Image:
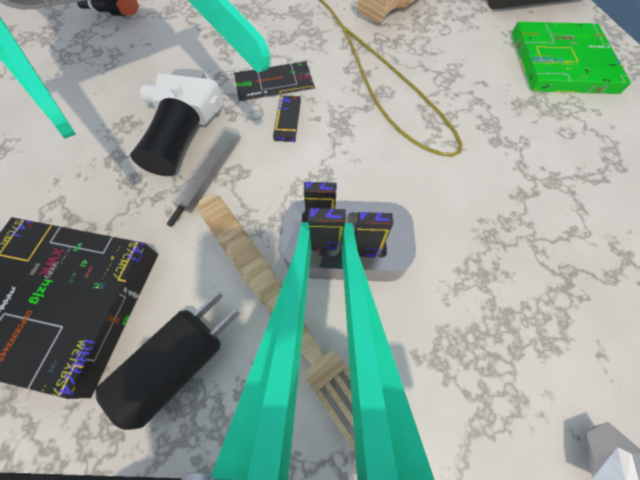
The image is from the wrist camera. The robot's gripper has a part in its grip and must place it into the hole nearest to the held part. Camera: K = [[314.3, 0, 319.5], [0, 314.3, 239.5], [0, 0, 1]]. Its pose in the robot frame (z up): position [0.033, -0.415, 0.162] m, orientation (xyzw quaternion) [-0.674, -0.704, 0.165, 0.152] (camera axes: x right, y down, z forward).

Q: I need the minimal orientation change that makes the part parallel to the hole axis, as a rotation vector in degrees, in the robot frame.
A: [0, -7, 0]
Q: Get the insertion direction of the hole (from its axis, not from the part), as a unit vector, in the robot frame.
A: [0.00, 0.00, -1.00]
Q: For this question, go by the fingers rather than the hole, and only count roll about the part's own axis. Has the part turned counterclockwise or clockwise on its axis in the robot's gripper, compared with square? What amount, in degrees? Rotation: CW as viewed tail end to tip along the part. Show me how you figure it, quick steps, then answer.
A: Across its tip, its midline runs from (311, 245) to (341, 245)
Square in the fingers, that would run from (311, 245) to (341, 245)
So it's rolled about 0°
=> 0 degrees
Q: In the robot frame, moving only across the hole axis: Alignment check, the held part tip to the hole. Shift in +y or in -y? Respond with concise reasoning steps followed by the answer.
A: Move right ≈ -3.6 mm, along [-0.04, 1.00, 0.00]
Move away from the camera ≈ 0.2 mm, along [-1.00, -0.04, 0.00]
y: -3.6 × 1.0 + 0.2 × -0.04 = -3.6 mm
=> -y
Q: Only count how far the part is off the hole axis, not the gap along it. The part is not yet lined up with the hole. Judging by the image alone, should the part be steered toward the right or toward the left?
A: Toward the left
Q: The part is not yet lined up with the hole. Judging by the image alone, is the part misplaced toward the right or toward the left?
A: Toward the right
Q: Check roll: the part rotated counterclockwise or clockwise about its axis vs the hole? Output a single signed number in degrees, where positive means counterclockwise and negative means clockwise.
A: 1
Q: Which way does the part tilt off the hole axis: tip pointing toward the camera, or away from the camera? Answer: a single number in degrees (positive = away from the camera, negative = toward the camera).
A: 7
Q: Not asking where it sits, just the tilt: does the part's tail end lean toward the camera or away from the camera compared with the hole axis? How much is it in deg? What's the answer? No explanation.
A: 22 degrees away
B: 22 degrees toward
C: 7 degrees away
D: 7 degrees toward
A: D
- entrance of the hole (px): (319, 245)
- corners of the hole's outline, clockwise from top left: (300, 235), (339, 236), (338, 256), (298, 254)
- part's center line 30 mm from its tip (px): (326, 222)
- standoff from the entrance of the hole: 0.5 mm
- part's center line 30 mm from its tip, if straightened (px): (327, 215)
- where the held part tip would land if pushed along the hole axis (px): (326, 245)
